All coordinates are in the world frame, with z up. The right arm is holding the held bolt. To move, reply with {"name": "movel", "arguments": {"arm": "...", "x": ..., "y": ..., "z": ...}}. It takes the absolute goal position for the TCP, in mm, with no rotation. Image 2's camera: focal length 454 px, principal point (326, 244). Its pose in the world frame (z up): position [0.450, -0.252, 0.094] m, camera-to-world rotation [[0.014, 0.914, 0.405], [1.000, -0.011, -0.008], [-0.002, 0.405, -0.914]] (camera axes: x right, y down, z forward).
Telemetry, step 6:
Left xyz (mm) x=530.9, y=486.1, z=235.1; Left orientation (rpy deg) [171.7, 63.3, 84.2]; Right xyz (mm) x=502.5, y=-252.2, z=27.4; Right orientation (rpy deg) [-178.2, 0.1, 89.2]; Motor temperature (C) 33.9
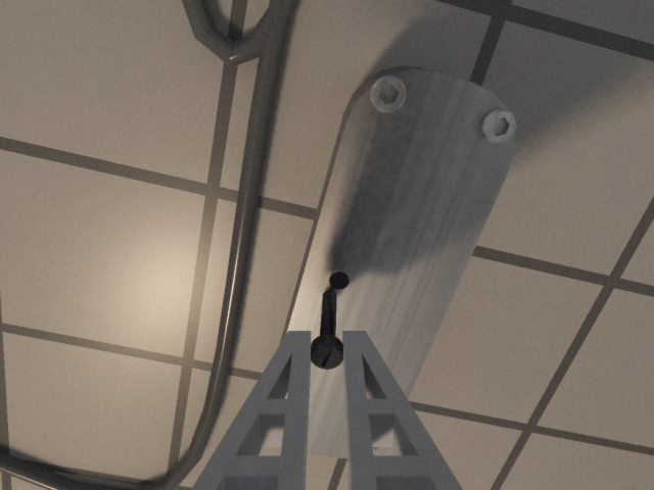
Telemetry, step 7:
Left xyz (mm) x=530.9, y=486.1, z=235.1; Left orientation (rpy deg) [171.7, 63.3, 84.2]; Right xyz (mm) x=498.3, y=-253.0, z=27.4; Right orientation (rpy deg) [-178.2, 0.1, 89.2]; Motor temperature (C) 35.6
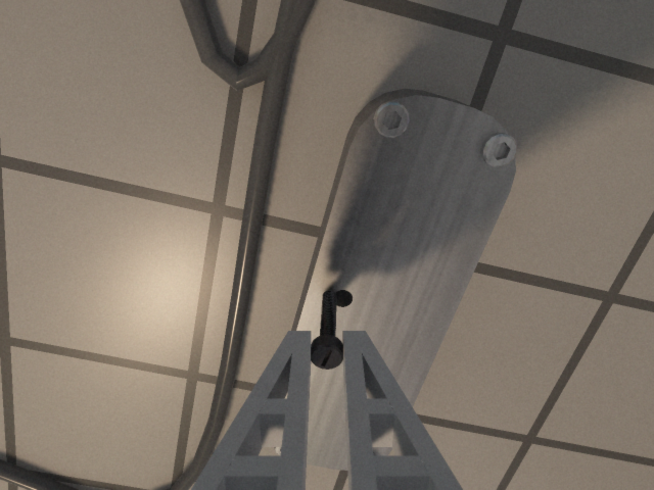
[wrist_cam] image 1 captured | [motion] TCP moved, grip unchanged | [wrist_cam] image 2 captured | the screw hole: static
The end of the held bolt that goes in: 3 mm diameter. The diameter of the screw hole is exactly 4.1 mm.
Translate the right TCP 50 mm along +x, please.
{"name": "movel", "arguments": {"arm": "right", "x": 548.3, "y": -253.0, "z": 27.4}}
